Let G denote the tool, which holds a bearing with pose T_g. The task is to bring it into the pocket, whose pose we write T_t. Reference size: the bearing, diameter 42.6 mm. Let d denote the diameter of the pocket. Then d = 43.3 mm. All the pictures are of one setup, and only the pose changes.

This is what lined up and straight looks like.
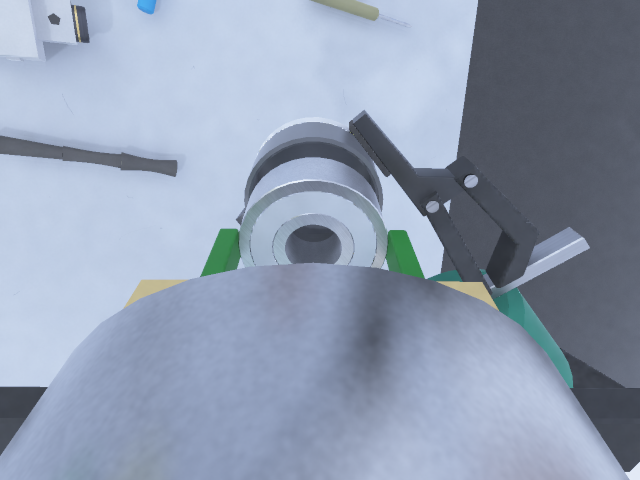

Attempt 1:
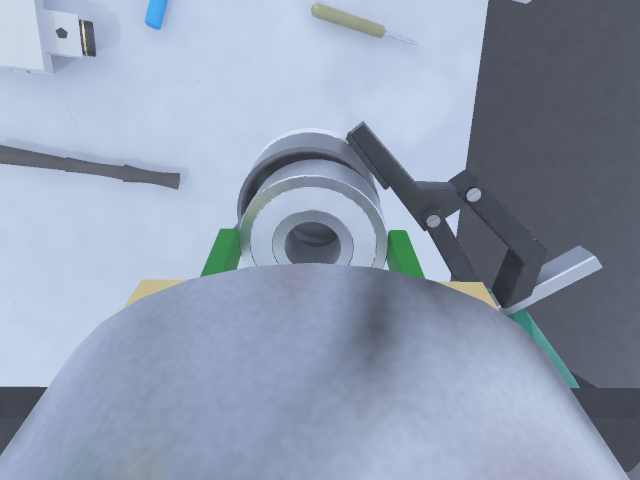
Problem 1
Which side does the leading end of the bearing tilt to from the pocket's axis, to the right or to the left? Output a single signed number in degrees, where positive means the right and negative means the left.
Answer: 2.6
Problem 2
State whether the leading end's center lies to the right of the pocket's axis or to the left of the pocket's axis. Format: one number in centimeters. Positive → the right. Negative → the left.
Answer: 0.27
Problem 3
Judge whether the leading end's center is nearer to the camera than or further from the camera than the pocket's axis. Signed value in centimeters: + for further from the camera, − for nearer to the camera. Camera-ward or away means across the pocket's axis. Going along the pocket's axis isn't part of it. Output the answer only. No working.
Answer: 0.00
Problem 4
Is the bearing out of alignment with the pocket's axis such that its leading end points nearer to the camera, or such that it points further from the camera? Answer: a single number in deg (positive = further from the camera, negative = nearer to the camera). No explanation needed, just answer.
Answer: 3.3
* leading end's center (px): [316, 224]
